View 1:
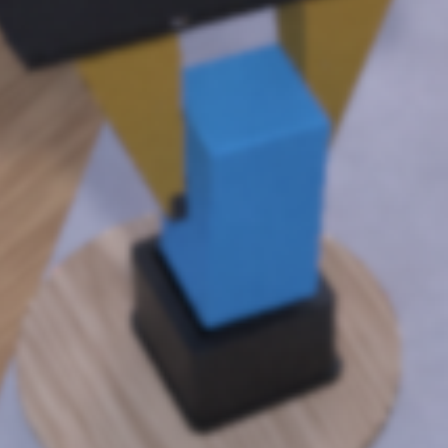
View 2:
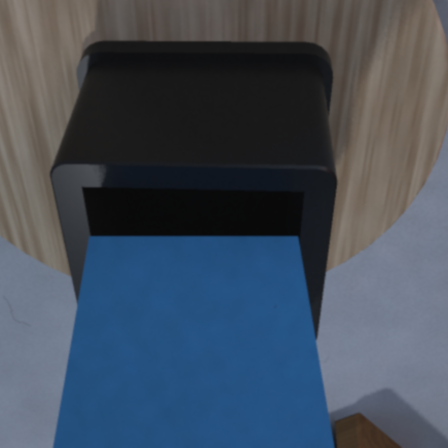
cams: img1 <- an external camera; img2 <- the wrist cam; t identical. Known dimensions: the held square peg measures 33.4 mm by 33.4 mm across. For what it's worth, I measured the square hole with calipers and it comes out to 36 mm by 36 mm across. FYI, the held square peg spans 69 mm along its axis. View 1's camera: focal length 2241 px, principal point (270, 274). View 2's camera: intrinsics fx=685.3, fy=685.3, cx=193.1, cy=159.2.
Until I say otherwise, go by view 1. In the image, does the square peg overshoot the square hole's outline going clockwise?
Yes.

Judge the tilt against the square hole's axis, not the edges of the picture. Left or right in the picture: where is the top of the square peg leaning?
Right

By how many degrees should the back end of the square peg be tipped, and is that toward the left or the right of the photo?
3°, toward the left.

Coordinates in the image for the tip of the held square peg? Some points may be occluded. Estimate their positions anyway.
(237, 271)

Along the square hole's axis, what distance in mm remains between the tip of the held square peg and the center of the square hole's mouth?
4 mm

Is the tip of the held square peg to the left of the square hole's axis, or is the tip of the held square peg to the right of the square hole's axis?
Right

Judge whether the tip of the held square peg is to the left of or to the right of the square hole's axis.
Right

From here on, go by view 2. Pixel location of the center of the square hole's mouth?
(195, 265)

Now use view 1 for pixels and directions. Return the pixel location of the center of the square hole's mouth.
(232, 271)

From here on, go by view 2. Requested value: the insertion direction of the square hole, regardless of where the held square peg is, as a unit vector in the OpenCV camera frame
[0.07, -0.62, 0.78]

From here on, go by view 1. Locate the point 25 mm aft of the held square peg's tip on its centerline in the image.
(240, 210)

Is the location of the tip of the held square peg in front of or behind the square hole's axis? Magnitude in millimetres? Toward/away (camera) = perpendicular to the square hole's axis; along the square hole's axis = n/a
In front, 4 mm

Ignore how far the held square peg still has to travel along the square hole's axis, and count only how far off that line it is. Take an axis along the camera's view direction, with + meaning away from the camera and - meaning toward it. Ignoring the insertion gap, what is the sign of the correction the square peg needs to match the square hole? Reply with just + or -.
+

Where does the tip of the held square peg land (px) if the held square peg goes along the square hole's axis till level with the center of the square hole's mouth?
(237, 281)

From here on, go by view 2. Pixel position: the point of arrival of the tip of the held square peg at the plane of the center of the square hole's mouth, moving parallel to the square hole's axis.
(195, 281)

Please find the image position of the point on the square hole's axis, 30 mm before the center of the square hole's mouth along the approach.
(180, 421)

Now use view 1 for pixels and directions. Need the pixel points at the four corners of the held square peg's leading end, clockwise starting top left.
(165, 249), (265, 220), (310, 294), (208, 325)

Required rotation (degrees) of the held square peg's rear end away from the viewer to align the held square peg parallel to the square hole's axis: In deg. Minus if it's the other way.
-2

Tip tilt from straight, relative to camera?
2° toward the camera.

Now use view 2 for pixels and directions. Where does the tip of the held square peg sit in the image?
(193, 299)

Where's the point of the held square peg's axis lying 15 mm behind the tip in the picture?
(193, 372)

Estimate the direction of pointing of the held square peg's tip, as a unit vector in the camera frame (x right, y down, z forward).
[0.00, -0.61, 0.79]
